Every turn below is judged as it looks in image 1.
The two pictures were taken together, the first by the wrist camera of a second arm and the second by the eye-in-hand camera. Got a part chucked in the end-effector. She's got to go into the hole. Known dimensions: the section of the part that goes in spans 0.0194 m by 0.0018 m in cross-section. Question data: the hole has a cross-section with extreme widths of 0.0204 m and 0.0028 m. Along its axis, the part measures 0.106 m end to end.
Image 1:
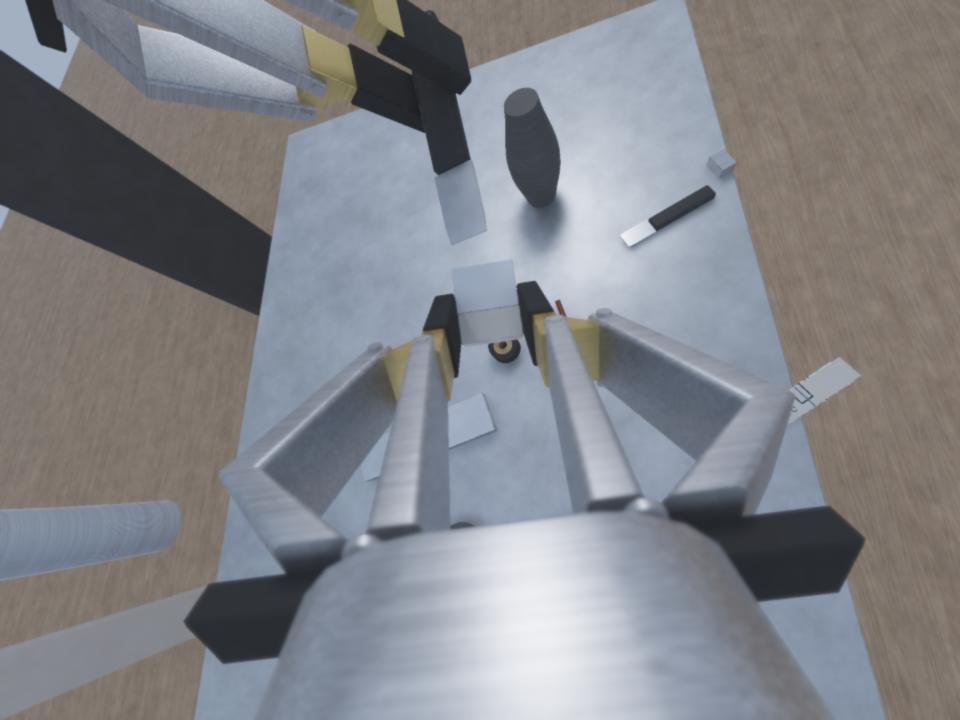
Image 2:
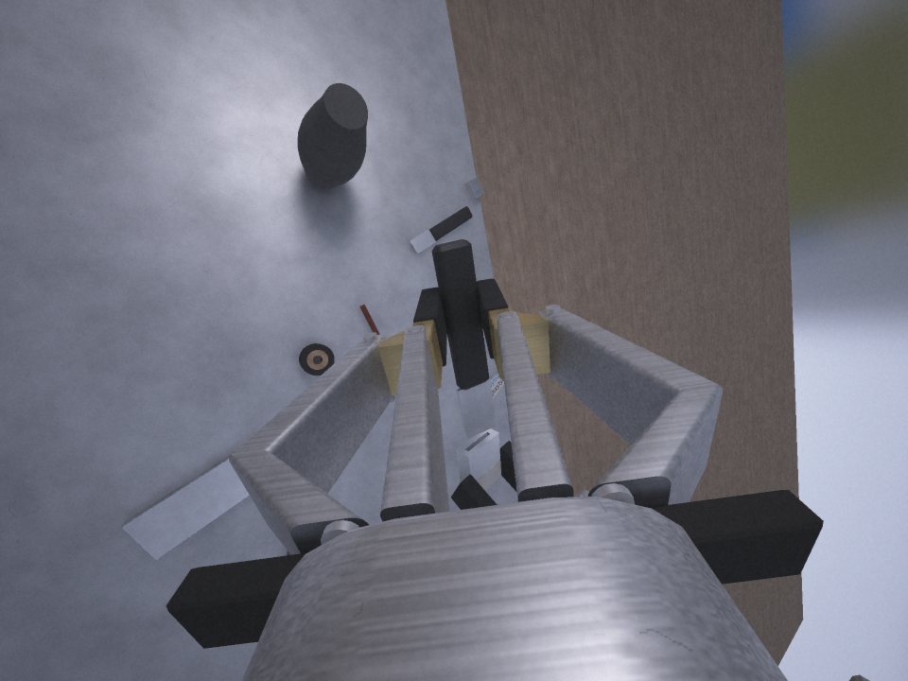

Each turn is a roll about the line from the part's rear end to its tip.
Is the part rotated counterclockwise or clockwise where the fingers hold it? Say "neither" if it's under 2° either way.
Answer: Clockwise
